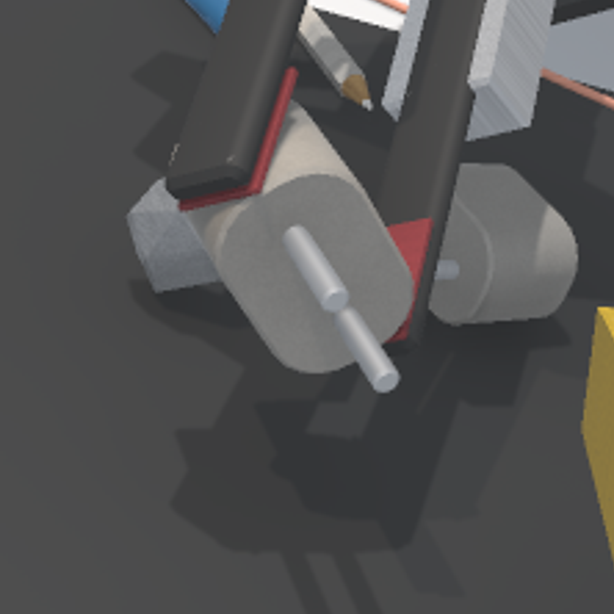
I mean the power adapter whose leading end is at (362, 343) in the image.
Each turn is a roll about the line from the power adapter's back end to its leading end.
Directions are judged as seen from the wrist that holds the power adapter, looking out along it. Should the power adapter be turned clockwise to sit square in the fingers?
yes
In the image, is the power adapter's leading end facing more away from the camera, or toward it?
toward
